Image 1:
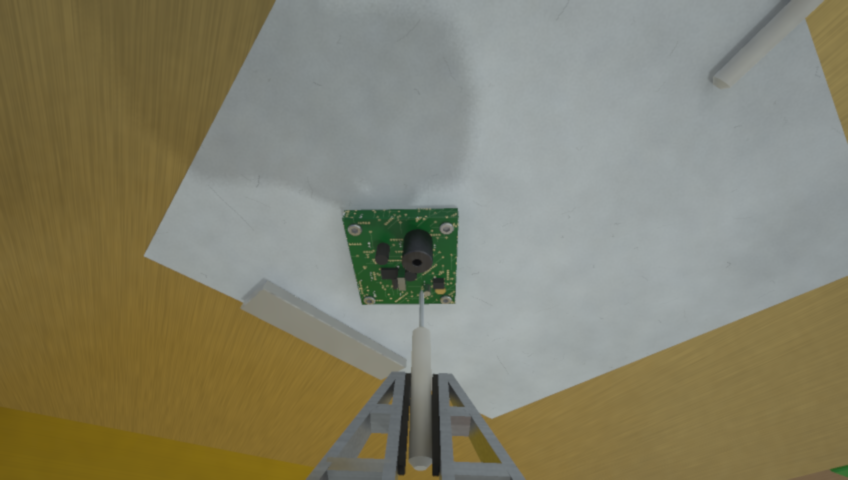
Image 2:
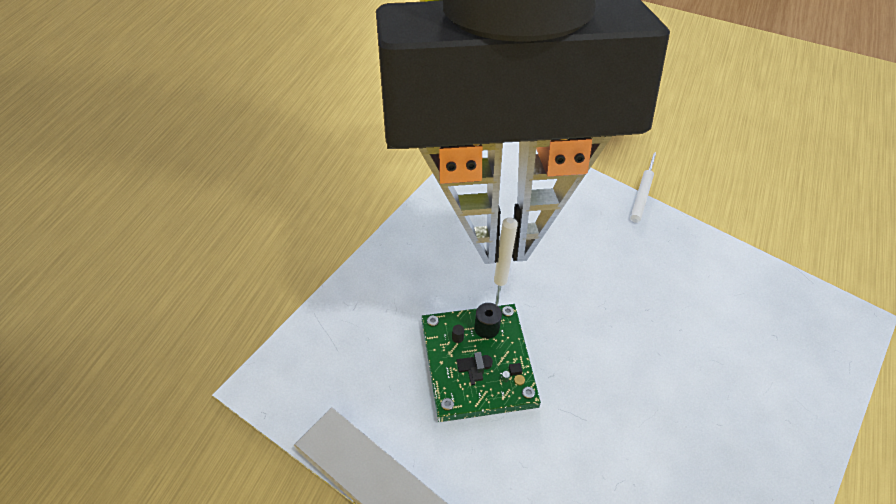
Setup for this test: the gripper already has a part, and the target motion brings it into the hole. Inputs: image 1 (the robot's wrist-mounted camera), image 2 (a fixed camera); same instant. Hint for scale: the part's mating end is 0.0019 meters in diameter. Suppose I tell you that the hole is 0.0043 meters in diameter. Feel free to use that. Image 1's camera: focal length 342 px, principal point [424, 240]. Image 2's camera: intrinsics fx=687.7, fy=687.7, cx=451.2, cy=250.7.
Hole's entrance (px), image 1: [417, 262]
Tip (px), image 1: [421, 289]
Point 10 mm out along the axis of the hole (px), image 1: [416, 279]
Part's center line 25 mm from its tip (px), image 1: [421, 339]
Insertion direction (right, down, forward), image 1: [0.02, -0.64, 0.77]
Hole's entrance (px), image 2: [489, 312]
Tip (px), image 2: [496, 306]
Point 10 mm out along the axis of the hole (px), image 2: [490, 302]
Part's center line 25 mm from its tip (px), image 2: [501, 276]
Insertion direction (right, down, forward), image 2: [-0.03, 0.60, 0.80]
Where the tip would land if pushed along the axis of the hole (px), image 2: [494, 318]
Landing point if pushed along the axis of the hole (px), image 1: [422, 269]
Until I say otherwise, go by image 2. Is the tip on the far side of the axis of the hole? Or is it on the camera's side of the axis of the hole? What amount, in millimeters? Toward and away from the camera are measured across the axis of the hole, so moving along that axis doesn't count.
3.0 mm to the camera's side
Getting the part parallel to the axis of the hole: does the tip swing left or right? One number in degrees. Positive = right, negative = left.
0
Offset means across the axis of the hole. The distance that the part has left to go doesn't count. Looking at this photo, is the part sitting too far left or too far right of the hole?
It's sitting too far right.
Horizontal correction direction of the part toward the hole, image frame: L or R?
L
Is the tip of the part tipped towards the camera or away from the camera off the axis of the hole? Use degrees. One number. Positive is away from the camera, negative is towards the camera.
-2
